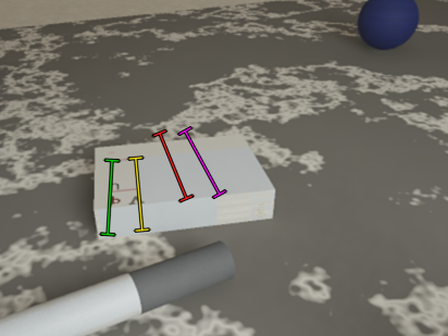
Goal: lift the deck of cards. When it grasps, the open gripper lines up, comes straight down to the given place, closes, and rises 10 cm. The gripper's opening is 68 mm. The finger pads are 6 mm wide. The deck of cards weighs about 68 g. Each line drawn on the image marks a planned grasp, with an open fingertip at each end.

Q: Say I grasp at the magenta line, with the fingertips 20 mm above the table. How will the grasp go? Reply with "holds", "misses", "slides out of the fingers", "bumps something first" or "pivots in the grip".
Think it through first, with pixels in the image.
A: Open fingertips: (185, 131) and (219, 194)
Way in: clear.
Between the pads: nothing. They close 3 mm short of it.
Answer: misses
